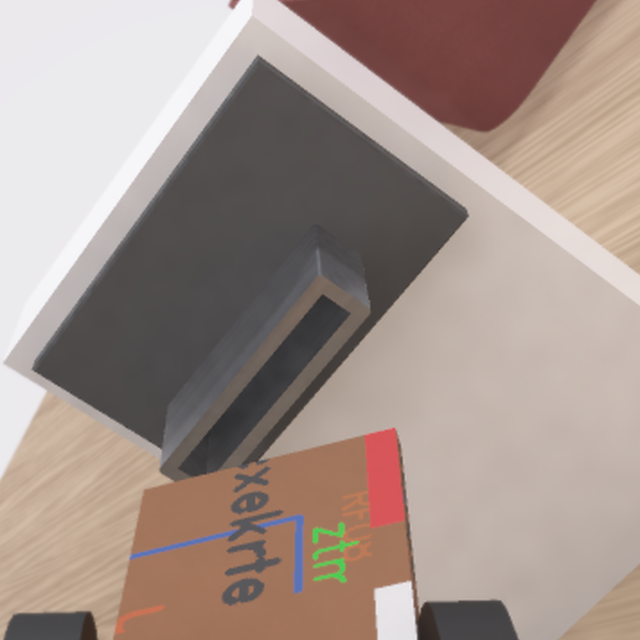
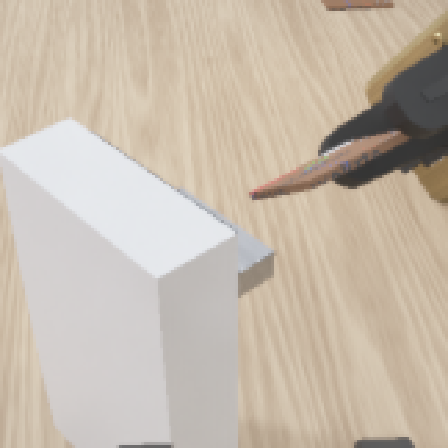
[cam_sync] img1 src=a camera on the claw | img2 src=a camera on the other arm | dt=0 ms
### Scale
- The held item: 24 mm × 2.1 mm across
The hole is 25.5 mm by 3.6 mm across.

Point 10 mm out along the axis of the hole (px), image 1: (261, 443)
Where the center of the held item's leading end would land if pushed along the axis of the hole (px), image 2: (218, 224)
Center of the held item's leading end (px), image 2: (279, 191)
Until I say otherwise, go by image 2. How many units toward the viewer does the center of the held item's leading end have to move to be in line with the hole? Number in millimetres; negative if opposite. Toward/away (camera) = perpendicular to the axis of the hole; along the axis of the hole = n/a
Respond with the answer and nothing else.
1.2
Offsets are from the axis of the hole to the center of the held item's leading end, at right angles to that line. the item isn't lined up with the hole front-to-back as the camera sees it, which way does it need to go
forward, toward the camera
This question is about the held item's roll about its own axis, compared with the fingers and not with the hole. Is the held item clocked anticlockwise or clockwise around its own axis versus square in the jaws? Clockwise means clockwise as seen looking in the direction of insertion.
Anticlockwise
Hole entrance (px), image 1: (261, 393)
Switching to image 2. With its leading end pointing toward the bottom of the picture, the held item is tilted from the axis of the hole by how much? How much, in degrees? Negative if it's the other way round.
-1
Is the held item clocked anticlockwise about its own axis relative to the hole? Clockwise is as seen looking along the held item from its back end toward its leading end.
No
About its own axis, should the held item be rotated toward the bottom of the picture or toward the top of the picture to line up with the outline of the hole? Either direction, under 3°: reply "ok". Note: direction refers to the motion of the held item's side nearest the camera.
Down
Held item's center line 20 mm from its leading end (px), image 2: (344, 157)
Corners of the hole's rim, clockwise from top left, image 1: (322, 293), (351, 313), (205, 485), (177, 468)
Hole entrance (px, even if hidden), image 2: (225, 230)
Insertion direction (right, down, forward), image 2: [-0.72, 0.45, -0.52]
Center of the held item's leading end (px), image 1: (270, 467)
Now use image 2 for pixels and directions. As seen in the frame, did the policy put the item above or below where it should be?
Above
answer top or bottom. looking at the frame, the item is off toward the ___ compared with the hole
top
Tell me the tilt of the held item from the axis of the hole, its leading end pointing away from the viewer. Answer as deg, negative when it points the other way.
2
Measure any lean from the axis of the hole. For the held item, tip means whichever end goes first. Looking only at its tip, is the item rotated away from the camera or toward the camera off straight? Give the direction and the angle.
Away from the camera, 2°
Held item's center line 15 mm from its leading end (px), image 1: (265, 568)
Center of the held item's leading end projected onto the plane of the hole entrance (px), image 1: (270, 378)
